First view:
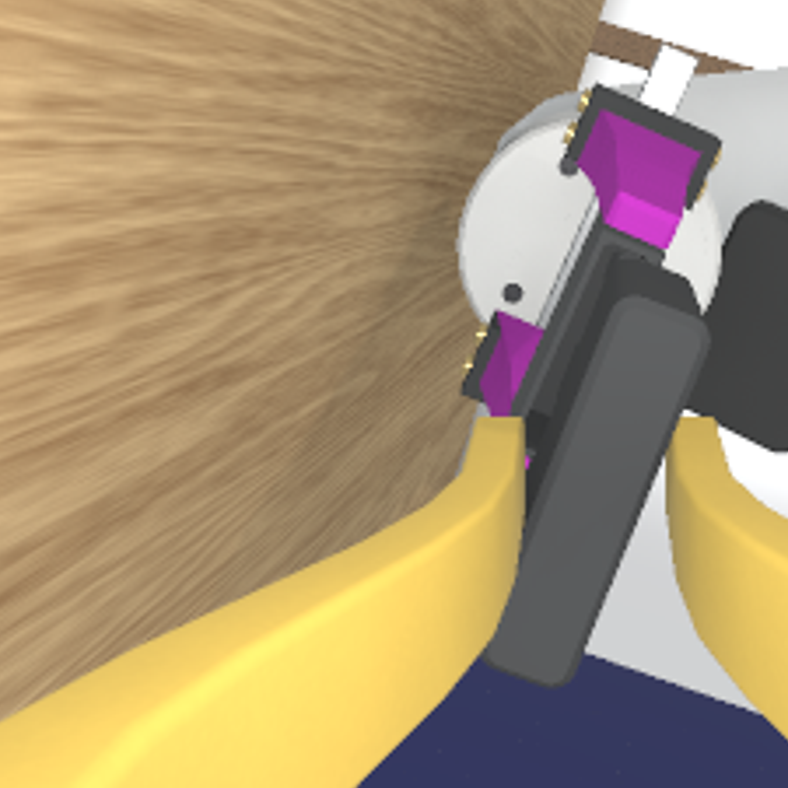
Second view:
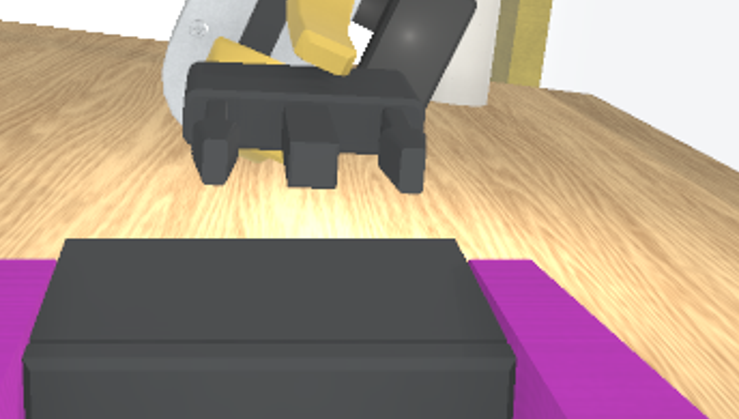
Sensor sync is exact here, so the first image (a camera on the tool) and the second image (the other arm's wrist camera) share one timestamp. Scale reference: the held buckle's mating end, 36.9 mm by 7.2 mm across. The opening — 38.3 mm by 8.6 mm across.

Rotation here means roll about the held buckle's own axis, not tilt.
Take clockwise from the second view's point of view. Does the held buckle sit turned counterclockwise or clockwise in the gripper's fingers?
Counterclockwise
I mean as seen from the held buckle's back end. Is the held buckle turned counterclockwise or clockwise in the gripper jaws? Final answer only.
Clockwise
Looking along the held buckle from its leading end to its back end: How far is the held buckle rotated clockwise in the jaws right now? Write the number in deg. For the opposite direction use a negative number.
-21
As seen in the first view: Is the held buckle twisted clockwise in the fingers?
Yes
